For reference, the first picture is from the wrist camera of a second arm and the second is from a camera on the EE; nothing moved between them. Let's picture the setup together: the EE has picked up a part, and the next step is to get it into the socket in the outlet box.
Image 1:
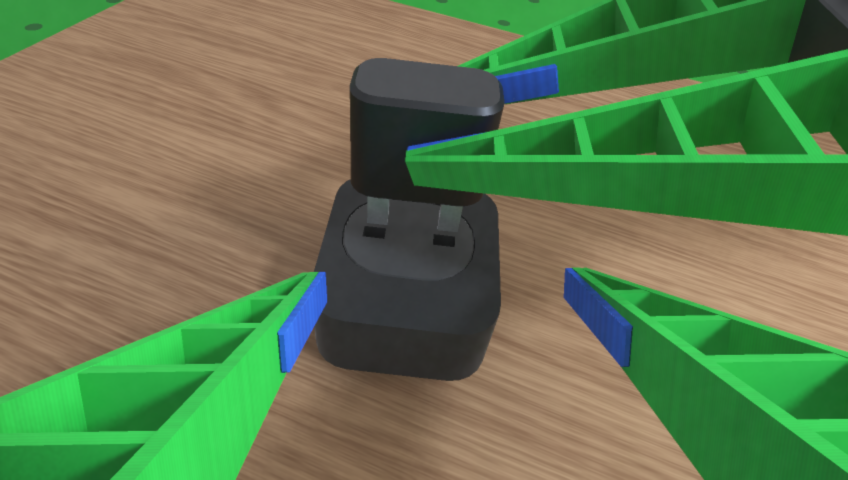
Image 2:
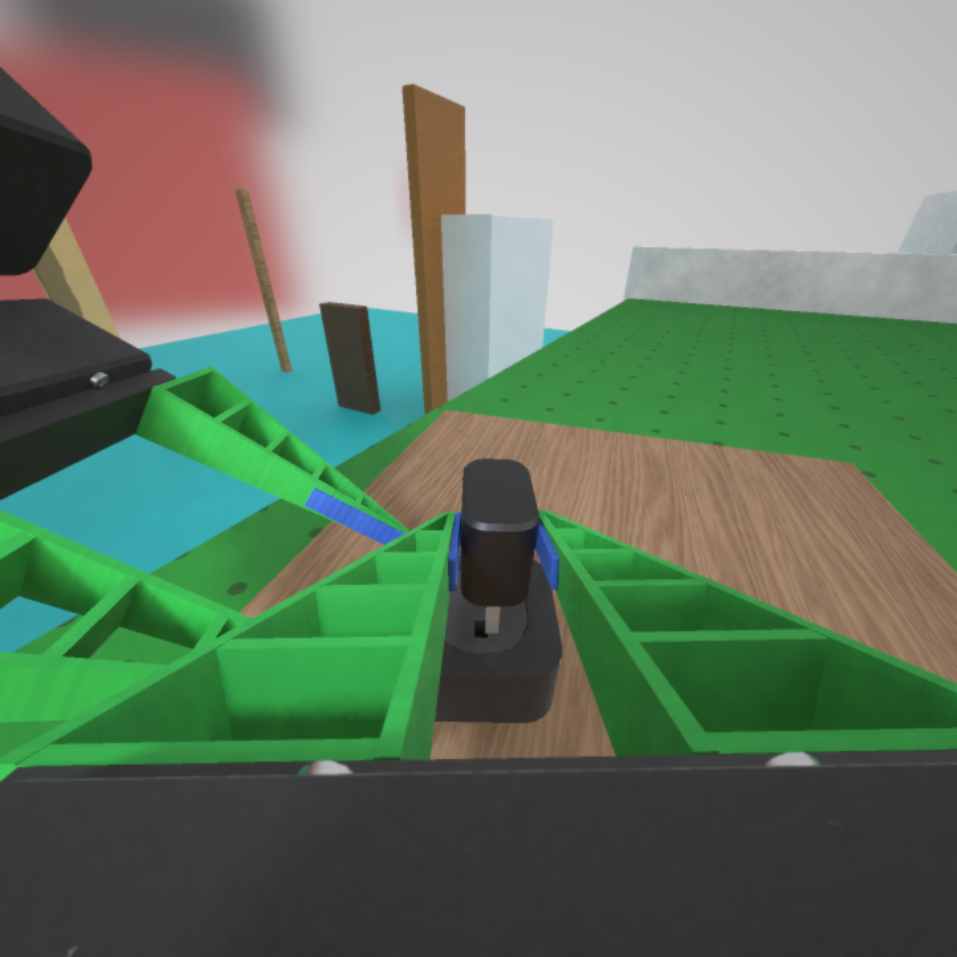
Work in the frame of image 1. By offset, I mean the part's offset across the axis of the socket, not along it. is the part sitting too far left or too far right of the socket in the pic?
too far right
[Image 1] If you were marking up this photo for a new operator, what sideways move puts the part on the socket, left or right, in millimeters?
Left, 0.7 mm
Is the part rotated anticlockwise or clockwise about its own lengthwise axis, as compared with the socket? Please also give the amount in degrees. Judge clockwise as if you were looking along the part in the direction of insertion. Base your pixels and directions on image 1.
Anticlockwise, 2°
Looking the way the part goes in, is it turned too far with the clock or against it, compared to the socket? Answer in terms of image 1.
Against it
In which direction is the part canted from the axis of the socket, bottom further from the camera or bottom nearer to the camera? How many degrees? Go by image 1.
Nearer, 1°
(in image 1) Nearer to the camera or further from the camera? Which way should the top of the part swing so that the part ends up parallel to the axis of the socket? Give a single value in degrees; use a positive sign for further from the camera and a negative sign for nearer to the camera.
-1
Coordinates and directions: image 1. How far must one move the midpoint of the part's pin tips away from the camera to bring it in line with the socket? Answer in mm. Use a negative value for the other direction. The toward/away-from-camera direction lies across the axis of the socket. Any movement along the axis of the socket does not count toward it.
-3.2
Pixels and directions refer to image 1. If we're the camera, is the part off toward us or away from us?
away from us
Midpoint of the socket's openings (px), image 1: [409, 236]
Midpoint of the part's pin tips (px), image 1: [412, 224]
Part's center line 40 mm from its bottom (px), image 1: [425, 114]
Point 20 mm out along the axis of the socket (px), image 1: [414, 189]
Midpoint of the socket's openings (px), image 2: [481, 604]
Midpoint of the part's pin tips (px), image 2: [490, 601]
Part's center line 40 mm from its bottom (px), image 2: [496, 512]
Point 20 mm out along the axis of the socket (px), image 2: [482, 564]
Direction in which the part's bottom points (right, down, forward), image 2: [-0.03, 0.84, 0.54]
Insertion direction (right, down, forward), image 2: [-0.01, 0.84, 0.54]
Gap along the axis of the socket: 2.3 mm
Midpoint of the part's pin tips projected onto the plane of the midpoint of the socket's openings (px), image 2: [490, 605]
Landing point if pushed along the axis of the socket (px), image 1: [412, 229]
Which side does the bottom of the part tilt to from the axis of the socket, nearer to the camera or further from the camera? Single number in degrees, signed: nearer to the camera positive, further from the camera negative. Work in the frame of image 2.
0
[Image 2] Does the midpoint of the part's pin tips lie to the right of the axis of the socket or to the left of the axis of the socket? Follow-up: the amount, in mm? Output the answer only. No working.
Right, 3.3 mm
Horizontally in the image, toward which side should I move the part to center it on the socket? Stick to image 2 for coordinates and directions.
The left.
